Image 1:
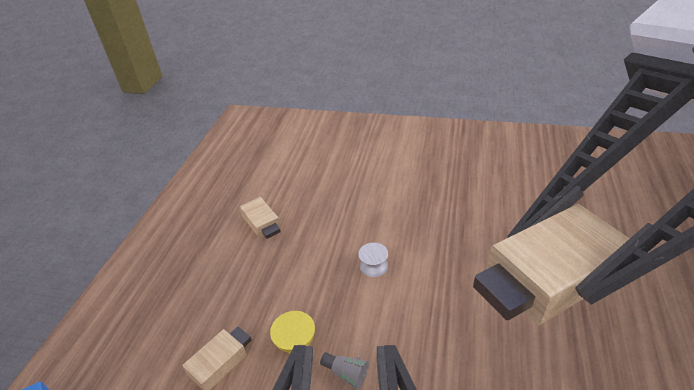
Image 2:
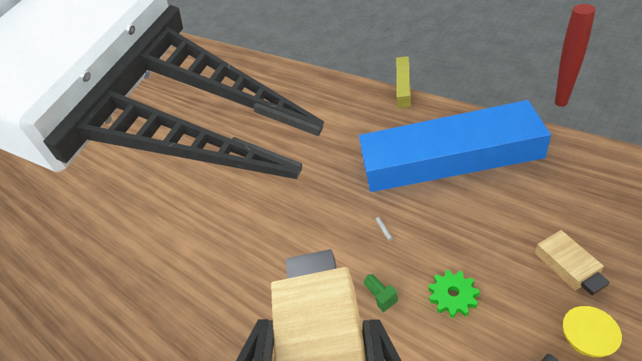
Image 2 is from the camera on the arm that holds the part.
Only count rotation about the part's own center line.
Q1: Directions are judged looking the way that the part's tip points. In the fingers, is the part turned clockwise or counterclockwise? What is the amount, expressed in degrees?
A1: 11.6 deg counterclockwise
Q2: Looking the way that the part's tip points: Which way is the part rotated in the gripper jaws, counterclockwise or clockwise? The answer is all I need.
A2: counterclockwise
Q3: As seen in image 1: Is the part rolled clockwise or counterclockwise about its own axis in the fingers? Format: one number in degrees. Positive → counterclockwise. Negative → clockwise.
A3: -11.6
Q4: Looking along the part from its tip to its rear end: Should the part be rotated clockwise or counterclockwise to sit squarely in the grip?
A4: counterclockwise
